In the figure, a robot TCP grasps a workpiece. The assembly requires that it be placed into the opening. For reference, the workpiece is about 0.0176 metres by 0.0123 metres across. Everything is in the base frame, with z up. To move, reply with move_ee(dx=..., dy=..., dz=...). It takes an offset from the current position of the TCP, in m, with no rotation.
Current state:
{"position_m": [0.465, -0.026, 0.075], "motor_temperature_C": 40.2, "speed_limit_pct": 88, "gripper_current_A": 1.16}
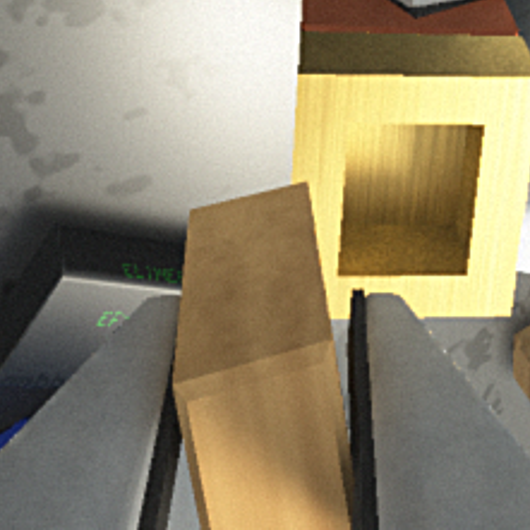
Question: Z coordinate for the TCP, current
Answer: 0.075 m
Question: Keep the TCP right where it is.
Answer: move_ee(dx=0.000, dy=0.000, dz=0.000)
